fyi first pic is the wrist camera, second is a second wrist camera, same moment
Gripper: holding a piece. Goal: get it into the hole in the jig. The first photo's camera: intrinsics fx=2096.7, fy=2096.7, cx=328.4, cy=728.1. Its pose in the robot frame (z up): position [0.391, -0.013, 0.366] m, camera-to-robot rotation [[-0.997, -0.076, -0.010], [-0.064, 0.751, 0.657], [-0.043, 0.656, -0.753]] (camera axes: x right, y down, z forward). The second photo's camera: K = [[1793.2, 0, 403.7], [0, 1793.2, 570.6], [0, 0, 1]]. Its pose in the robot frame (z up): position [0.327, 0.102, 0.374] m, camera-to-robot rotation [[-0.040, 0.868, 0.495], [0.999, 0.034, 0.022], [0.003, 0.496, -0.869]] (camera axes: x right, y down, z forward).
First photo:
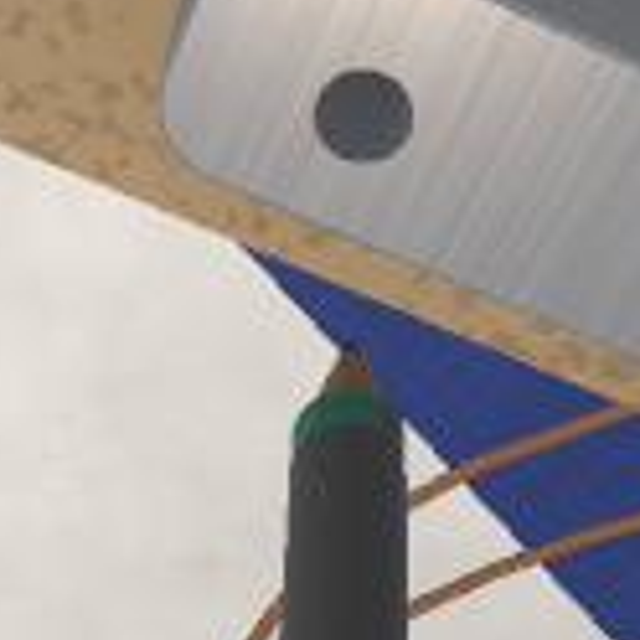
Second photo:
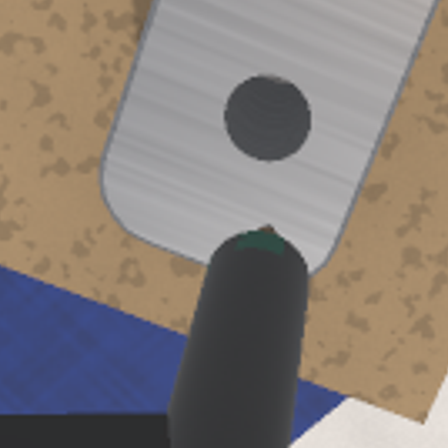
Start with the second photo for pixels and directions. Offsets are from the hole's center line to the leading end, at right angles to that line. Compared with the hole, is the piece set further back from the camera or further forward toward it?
Further forward

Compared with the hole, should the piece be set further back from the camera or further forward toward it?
Further back
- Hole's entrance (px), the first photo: (363, 117)
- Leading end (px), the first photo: (351, 342)
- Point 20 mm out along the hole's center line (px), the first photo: (357, 202)
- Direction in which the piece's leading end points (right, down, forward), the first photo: [0.02, -0.66, 0.75]
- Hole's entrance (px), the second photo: (267, 118)
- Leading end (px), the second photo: (268, 229)
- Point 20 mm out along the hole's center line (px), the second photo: (257, 166)
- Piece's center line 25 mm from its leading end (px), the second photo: (251, 311)
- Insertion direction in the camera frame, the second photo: [0.00, -0.50, 0.87]
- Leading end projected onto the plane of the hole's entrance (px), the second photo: (289, 116)
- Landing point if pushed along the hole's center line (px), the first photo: (364, 141)
